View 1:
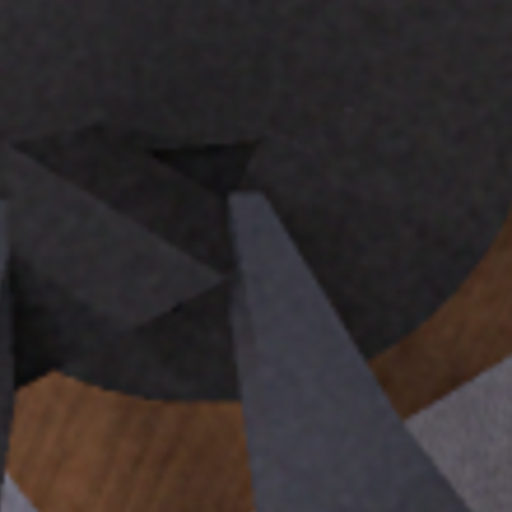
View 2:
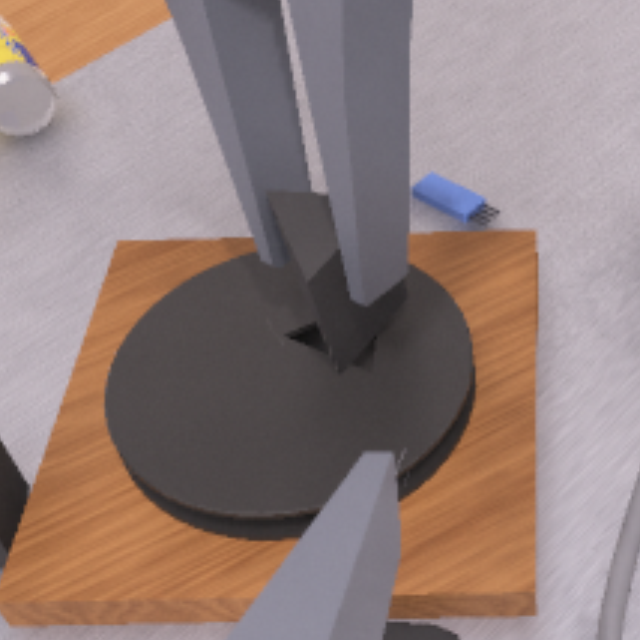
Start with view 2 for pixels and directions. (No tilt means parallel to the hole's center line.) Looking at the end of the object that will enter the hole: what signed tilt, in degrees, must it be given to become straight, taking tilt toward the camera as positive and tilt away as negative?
13°

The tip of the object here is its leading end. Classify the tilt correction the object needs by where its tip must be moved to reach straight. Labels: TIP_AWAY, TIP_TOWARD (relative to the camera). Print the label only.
TIP_TOWARD

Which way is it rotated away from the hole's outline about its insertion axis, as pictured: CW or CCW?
CW

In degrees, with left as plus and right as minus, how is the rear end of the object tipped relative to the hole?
+3°

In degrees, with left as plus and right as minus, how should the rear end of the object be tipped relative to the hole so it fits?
-3°

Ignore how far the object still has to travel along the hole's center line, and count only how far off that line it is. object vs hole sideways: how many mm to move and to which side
2.2 mm, left
